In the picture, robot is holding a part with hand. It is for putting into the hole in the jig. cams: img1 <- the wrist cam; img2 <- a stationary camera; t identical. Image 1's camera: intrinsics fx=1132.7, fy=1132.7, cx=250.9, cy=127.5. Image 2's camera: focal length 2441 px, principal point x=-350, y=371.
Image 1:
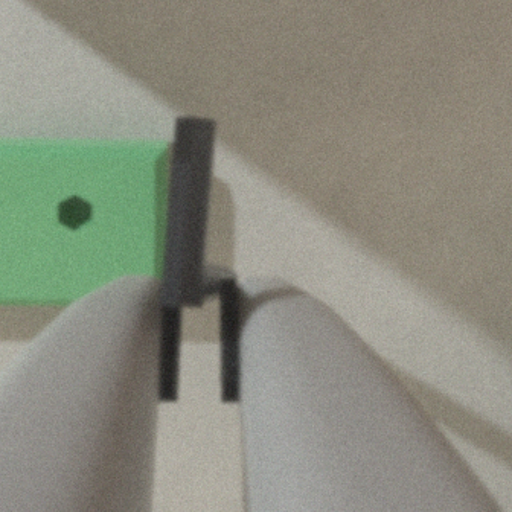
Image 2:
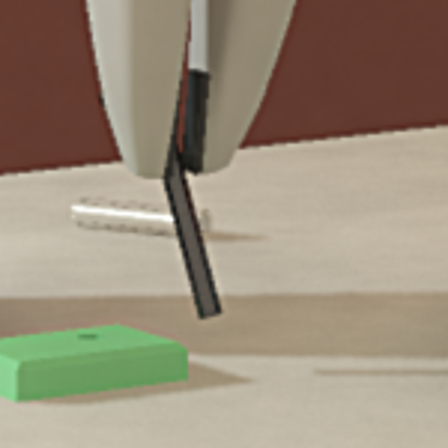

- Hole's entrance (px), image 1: x=75, y=213
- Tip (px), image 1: x=224, y=282
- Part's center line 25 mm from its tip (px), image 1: x=206, y=282
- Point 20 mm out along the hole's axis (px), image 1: x=56, y=252
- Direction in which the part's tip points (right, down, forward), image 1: [0.06, 0.13, 0.99]
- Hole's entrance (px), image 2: x=90, y=337
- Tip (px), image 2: x=211, y=317
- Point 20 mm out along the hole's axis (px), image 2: x=90, y=235
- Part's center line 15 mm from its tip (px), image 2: x=191, y=242
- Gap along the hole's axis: 3 mm
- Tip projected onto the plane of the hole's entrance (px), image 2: x=210, y=333
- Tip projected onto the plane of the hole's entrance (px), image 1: x=223, y=275

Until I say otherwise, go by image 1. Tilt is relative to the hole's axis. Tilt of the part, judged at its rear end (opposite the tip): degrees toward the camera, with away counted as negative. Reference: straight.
16.4°

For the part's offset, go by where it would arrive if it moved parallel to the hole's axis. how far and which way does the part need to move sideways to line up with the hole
23 mm left

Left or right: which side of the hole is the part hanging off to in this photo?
right

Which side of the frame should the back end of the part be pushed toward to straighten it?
Right

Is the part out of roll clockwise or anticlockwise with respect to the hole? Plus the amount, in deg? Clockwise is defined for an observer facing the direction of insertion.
Clockwise, 2.7 degrees

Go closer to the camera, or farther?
Closer.

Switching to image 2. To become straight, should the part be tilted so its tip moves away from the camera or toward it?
It should be tilted so its tip moves away from the camera.

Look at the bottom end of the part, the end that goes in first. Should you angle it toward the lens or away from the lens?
away
